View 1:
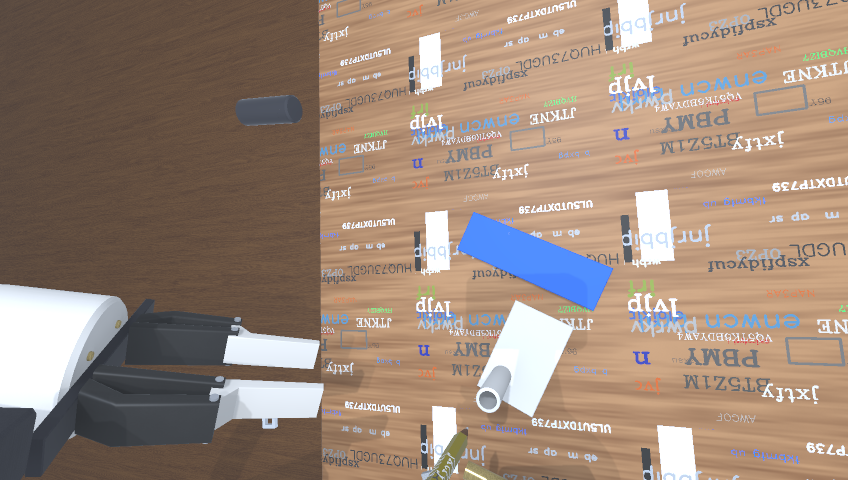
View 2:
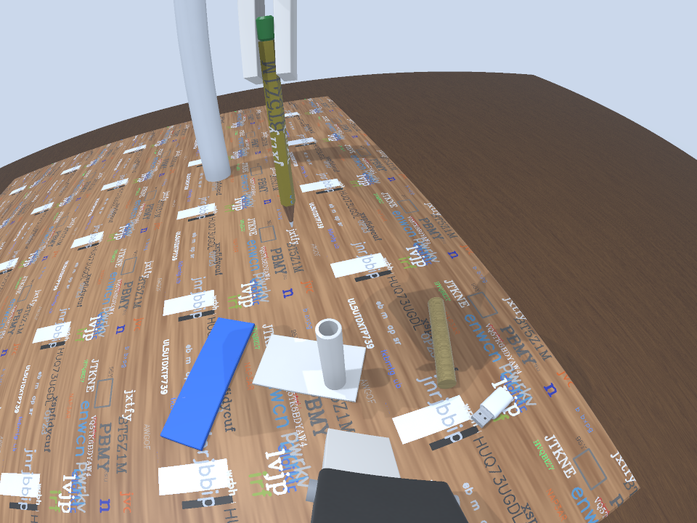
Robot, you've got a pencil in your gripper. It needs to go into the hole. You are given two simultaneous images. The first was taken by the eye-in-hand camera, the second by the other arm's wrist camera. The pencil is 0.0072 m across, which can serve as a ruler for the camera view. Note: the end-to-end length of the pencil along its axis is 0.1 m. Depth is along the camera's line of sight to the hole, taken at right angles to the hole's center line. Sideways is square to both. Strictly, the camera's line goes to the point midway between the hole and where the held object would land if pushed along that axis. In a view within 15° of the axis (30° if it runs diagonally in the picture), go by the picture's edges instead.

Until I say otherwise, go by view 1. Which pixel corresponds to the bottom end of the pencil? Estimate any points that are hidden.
(467, 427)
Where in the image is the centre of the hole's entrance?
(487, 400)
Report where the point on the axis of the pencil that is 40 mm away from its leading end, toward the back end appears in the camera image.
(445, 467)
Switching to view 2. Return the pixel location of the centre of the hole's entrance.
(328, 328)
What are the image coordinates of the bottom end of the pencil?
(292, 226)
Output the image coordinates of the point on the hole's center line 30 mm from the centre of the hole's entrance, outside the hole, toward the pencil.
(324, 296)
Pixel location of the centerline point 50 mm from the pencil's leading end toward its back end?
(278, 131)
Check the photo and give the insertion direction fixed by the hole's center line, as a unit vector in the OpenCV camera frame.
[0.04, 0.75, 0.66]
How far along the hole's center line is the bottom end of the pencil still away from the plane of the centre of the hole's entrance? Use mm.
79.1 mm
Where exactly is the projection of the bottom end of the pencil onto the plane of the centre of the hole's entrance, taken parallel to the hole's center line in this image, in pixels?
(309, 327)
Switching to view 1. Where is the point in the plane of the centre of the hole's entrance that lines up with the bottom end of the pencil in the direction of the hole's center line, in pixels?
(493, 383)
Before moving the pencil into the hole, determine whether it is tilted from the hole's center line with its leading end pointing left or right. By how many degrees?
0°
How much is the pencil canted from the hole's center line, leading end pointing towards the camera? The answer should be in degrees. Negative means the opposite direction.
0
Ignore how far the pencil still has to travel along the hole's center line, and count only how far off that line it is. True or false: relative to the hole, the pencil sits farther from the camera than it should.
False
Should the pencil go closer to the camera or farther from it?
Farther
